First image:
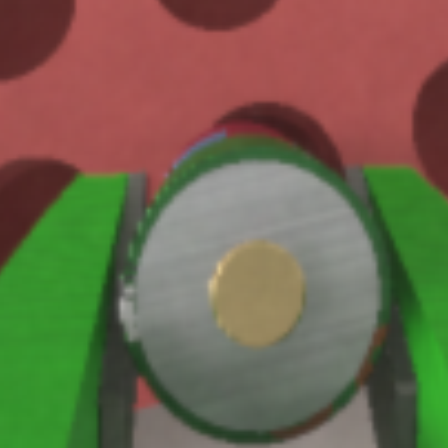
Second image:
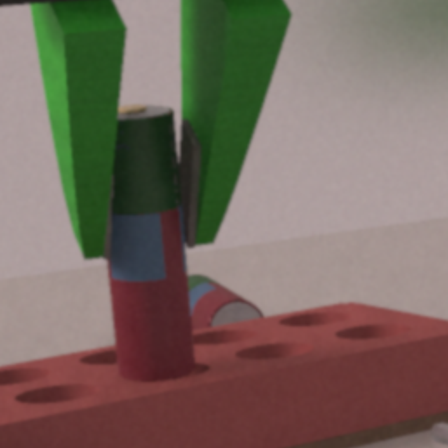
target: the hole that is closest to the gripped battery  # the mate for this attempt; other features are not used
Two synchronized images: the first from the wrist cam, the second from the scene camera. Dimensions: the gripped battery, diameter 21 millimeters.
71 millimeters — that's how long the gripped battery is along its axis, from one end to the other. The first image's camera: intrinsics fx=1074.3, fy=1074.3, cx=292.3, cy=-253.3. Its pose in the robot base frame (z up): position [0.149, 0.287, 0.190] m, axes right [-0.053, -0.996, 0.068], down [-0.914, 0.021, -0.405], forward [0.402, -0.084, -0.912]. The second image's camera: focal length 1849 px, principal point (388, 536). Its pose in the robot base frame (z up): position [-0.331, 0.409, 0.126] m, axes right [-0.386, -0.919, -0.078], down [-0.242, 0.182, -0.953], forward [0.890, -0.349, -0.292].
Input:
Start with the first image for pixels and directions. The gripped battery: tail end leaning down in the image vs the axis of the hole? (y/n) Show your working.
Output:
Tip at (239, 201)
50 mm back along its center line: (250, 253)
If it were straight, that would be at (250, 191)
The difference has a component of 62.6 px down in the image
At about 11.41 px/mm, that's 62.6 / 11.41 = 5.5 mm
Its tail end leans asin(5.5 / 50) = 6° that way, so its tip points up in the image
So: Yes
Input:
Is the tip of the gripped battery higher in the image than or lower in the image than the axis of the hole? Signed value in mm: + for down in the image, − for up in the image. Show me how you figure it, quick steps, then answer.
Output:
Tip at (239, 201), hole at (266, 184)
Gap along the axis ≈ 1.2 mm
Pushed straight in, it lands at (238, 201)
Its miss has a component of 17.0 px down in the image
Scale that way ≈ 7.69 px/mm
Offset = 17.0 / 7.69 = 2.2 mm
So: 2.2
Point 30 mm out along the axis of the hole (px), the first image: (278, 175)
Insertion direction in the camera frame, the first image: [-0.07, 0.41, 0.91]
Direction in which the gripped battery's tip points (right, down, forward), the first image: [-0.07, 0.30, 0.95]
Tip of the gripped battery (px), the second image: (157, 370)
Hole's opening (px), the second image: (169, 371)
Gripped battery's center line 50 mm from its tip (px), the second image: (140, 188)
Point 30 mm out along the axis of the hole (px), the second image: (156, 262)
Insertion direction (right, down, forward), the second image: [0.08, 0.95, 0.29]
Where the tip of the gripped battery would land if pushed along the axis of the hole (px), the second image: (157, 374)
